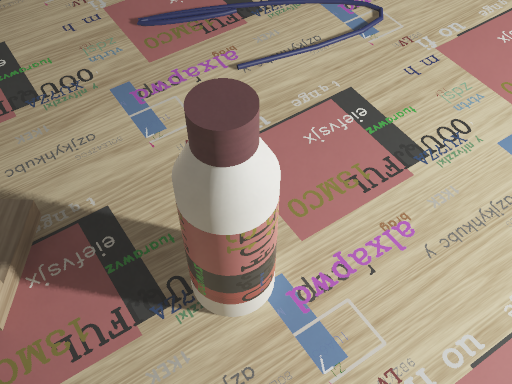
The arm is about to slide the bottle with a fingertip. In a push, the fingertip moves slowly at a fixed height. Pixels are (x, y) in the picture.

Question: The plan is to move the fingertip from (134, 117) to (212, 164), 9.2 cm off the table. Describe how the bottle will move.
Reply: It starts to tip over.
